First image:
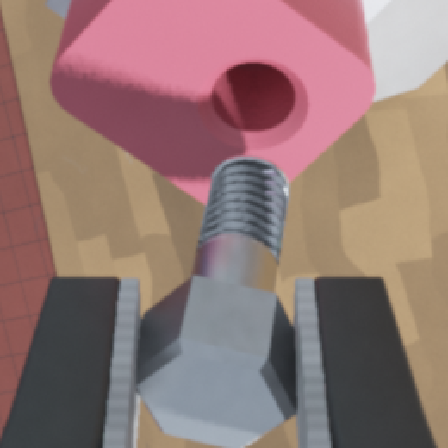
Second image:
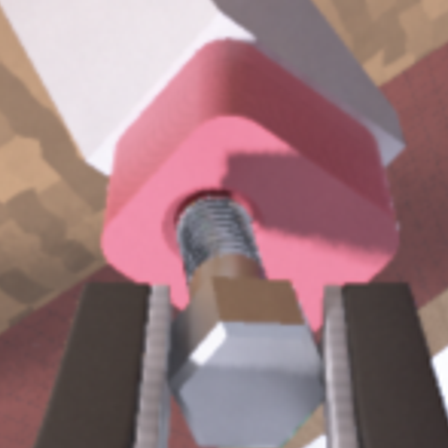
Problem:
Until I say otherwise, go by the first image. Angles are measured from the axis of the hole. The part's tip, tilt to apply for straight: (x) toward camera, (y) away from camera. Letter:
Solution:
y
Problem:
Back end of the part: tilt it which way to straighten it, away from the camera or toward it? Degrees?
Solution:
Toward the camera, 6°
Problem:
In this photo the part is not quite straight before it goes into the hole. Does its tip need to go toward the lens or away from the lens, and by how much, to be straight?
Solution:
Away from the lens, 6°
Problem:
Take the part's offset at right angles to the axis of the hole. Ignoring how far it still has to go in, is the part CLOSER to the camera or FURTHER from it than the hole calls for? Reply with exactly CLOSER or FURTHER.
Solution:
FURTHER
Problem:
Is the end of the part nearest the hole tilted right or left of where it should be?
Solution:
right
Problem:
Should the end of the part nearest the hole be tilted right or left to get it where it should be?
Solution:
left
